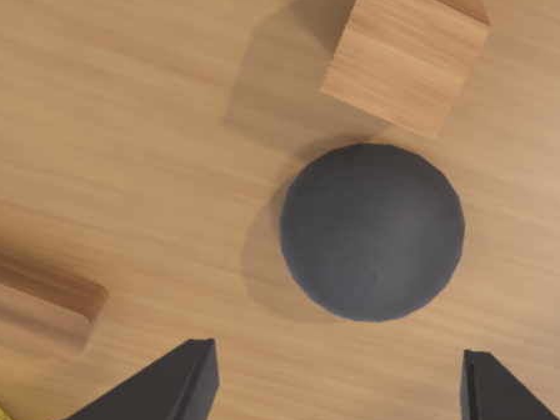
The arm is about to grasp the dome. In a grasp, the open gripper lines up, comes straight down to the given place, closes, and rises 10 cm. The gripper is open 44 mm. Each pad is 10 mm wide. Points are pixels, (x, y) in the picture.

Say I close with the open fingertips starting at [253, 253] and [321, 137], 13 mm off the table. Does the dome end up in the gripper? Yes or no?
No
